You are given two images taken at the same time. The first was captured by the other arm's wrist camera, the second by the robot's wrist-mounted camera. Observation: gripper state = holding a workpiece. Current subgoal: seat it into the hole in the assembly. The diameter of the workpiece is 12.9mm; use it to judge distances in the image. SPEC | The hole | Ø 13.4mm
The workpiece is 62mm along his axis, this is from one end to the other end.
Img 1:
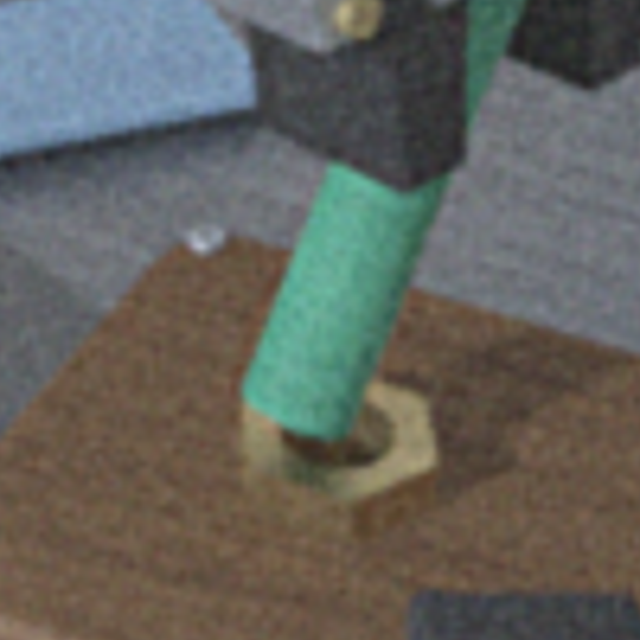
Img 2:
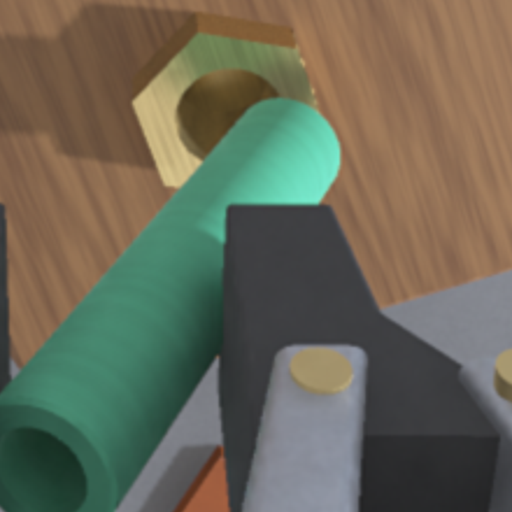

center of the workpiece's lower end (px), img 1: x=296, y=409
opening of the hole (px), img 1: x=338, y=432
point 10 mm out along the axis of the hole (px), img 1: x=343, y=361
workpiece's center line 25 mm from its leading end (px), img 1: x=376, y=207
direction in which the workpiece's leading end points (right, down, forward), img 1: [-0.34, 0.91, 0.24]
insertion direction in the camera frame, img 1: [-0.03, 0.85, 0.52]
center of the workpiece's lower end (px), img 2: x=286, y=149
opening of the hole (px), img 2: x=229, y=118
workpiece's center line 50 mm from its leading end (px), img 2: x=106, y=386
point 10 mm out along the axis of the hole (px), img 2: x=236, y=158
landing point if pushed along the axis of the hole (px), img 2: x=281, y=125
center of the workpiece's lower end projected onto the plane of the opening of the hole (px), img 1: x=294, y=452
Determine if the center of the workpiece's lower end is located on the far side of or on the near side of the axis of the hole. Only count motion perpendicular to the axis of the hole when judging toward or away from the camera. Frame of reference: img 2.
far side
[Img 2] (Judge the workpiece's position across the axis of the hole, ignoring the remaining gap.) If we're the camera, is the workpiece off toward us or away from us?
away from us
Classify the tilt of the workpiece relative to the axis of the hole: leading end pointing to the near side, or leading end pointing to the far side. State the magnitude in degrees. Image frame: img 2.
far side, 7.2°
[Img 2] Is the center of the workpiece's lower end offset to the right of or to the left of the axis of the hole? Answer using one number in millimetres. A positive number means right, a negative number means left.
6
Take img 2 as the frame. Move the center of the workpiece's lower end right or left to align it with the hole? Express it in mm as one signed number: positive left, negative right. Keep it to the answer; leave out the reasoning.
6
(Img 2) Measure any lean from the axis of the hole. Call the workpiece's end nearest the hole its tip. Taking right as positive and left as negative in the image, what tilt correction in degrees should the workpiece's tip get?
-23.6°
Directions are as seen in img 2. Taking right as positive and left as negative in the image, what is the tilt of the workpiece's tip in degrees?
23.6°
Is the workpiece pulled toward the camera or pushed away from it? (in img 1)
pulled
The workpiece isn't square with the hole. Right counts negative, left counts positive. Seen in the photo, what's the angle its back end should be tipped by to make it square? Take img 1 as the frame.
17.2°
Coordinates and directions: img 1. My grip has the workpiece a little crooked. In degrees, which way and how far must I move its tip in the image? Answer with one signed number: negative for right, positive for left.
-17.2°
